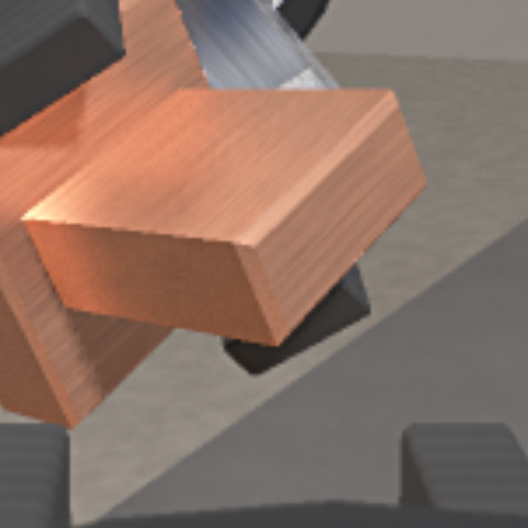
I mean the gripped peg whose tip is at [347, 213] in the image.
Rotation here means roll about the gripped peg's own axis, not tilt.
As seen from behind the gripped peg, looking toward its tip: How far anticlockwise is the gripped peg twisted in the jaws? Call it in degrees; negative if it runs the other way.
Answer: 22
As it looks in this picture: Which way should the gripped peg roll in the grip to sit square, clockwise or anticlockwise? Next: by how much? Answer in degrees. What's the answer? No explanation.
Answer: Anticlockwise, 22°
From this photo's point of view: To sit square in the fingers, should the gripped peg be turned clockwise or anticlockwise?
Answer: Anticlockwise
